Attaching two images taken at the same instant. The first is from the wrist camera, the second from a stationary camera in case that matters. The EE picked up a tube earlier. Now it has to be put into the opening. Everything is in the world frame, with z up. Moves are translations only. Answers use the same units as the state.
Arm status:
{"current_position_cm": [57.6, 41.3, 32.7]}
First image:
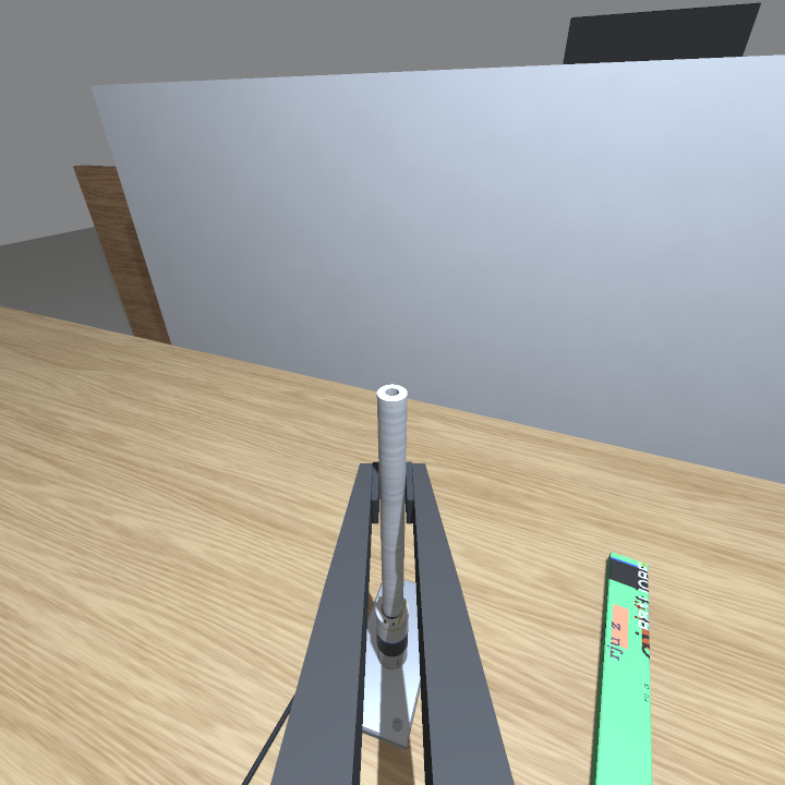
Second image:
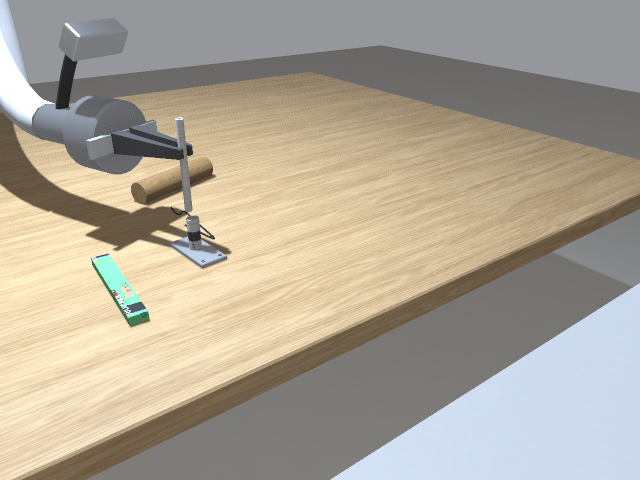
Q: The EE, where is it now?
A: [57.6, 41.3, 32.7]

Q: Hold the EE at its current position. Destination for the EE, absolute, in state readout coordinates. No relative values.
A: [57.6, 41.3, 32.7]
